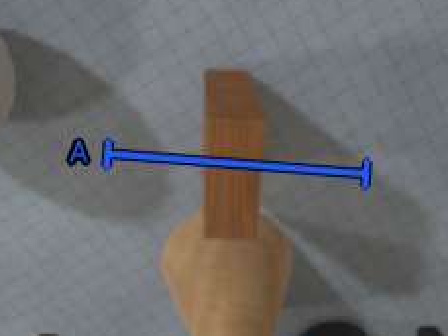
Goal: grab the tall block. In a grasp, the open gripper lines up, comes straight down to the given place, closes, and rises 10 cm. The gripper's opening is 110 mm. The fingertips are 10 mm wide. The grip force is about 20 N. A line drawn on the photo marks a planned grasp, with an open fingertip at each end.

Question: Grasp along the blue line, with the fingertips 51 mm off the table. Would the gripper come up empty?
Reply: No.
